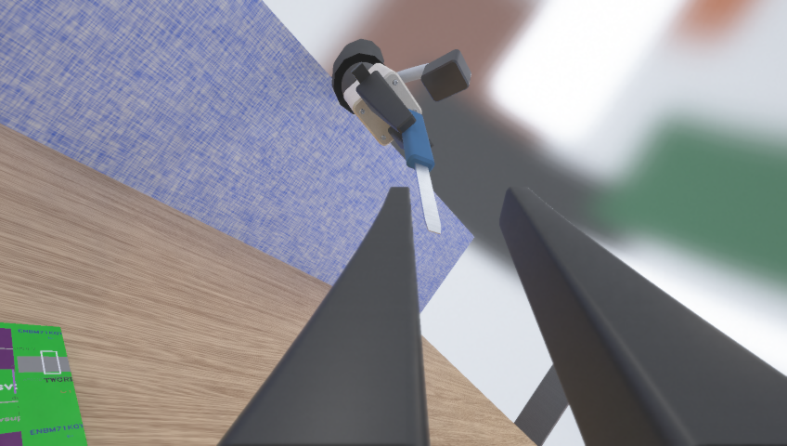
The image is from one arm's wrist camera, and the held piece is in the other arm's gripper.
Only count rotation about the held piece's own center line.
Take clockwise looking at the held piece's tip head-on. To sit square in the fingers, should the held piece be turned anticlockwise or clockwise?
clockwise
